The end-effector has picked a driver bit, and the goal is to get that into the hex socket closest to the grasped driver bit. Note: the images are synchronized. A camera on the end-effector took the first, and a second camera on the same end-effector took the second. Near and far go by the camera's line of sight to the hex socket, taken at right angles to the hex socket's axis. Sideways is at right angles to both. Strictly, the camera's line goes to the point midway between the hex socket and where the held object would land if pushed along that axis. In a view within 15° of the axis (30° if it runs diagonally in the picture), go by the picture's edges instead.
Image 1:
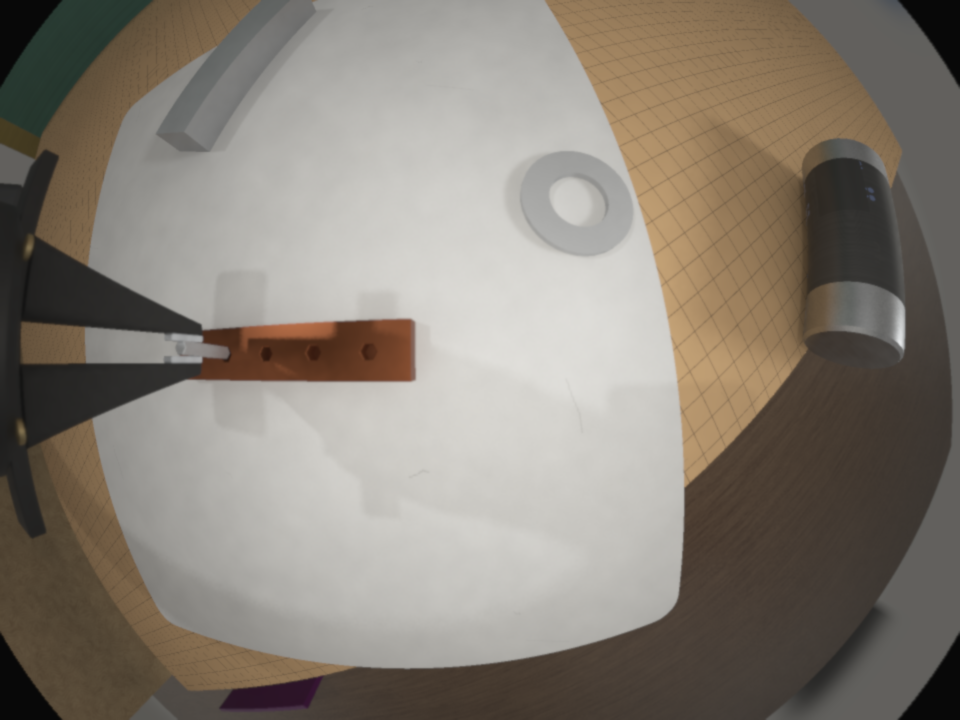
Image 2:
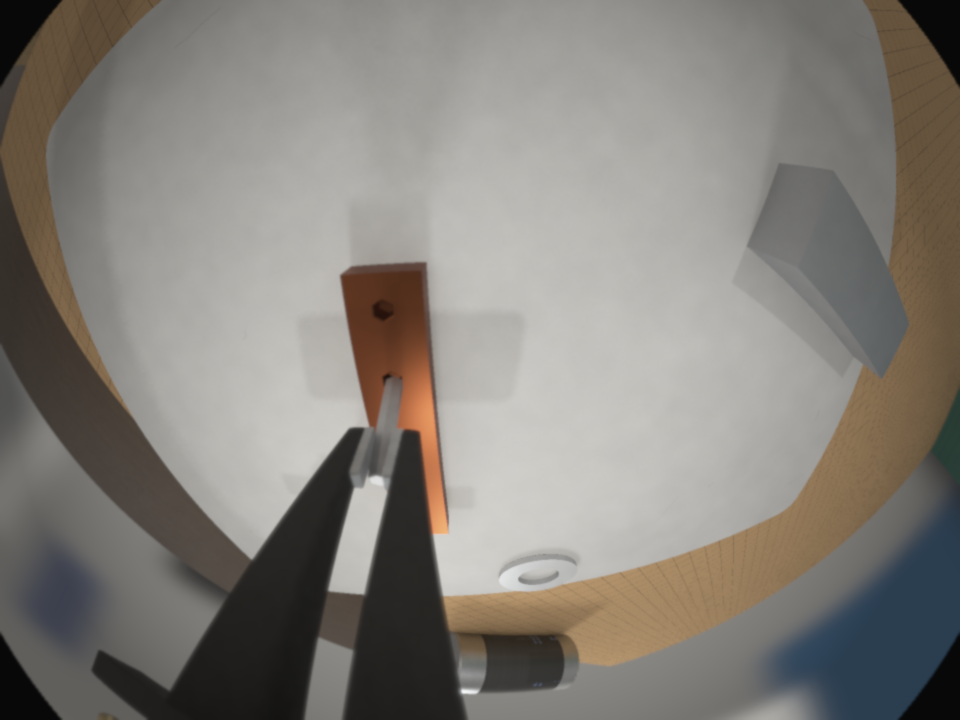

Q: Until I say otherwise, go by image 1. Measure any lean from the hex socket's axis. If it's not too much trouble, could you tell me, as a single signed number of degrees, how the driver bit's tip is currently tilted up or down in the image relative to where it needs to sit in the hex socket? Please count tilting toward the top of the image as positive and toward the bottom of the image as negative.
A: -2°
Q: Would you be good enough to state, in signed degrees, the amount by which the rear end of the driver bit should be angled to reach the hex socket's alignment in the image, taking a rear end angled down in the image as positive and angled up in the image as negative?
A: +2°
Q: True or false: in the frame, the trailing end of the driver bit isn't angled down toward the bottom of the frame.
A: True
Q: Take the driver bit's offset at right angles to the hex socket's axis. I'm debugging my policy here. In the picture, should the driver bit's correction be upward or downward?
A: Downward
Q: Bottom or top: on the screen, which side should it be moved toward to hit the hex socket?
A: bottom
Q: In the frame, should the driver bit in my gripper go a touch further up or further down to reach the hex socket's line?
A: down
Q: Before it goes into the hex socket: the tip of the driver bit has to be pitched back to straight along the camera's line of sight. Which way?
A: Toward the lens
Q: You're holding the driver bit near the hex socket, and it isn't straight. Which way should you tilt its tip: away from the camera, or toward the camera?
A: toward
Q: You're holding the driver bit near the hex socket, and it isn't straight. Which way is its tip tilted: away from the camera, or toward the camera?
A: away
